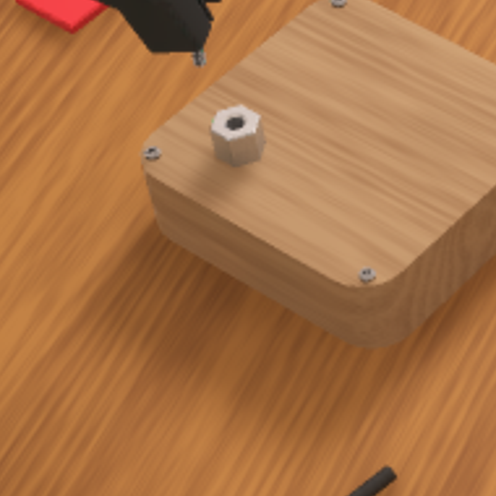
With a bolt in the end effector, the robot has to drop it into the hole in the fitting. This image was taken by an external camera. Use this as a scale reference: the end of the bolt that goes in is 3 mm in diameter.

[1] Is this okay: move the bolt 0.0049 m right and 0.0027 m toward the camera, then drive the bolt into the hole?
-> Not yet. Swing the bolt's top 3 deg left and 7 deg toward the camera, pivoting on its tip. Then make that move, and slide it straight in.
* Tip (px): (199, 63)
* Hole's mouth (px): (234, 121)
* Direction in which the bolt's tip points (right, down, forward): [-0.01, 0.70, 0.72]

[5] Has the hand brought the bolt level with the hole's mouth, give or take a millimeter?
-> No
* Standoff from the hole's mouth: 0.0174 m
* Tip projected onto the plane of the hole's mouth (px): (212, 118)
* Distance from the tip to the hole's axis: 0.0056 m
